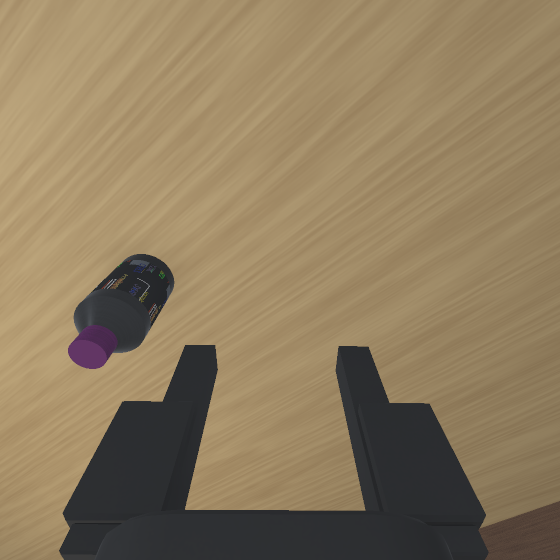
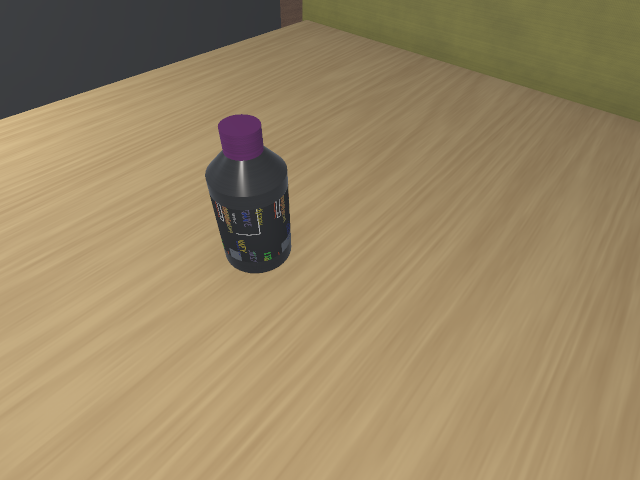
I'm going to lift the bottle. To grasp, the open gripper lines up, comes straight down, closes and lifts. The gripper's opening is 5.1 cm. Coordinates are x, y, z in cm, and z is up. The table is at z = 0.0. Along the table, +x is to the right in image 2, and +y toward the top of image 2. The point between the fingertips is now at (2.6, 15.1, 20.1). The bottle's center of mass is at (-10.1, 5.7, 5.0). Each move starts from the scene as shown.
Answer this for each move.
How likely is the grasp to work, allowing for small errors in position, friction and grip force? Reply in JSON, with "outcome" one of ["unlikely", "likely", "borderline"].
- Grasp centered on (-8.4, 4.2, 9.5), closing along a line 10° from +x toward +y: {"outcome": "unlikely"}
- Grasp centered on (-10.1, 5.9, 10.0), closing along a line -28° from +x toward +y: {"outcome": "likely"}
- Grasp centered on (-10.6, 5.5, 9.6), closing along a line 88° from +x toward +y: {"outcome": "likely"}
